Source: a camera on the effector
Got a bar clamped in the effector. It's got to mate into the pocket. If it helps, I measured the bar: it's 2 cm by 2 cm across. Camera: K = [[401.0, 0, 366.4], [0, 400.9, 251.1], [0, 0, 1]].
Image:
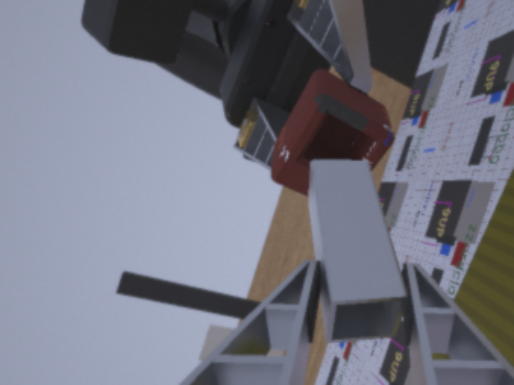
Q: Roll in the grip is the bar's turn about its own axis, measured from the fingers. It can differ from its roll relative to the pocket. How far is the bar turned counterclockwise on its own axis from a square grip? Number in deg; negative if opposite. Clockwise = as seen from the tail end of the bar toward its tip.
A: -7

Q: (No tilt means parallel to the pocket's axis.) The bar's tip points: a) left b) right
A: a

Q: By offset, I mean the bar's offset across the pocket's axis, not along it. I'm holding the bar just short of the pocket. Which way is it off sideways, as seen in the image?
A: Left.

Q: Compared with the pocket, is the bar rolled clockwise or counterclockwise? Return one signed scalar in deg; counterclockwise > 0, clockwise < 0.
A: 26

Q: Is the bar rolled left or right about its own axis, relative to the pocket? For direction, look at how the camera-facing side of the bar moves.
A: Left

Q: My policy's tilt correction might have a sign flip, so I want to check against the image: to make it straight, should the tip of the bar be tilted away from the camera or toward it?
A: The tip should be tilted away from the camera.

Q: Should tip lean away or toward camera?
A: away

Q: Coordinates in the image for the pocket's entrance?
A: (339, 151)

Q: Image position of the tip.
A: (337, 183)

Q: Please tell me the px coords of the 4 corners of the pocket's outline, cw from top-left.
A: (329, 116), (377, 142), (348, 181), (302, 159)

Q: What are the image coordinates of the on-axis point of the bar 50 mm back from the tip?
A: (361, 300)

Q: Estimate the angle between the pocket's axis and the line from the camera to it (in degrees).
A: 32°

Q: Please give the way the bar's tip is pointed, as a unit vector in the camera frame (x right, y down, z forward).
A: [-0.18, -0.74, 0.65]

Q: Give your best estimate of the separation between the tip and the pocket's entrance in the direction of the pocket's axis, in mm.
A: 22.1 mm

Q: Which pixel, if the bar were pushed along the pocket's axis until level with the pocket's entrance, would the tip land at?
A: (334, 149)

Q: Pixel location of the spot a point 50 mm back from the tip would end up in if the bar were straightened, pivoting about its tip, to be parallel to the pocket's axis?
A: (347, 296)
